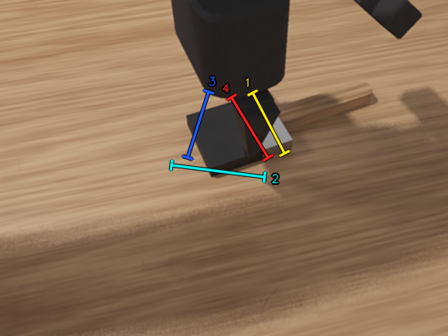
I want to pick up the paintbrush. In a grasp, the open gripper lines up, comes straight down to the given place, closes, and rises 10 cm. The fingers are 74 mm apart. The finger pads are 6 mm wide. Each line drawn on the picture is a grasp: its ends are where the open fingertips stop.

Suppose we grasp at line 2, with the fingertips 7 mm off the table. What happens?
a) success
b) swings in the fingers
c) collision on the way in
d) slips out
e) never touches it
d
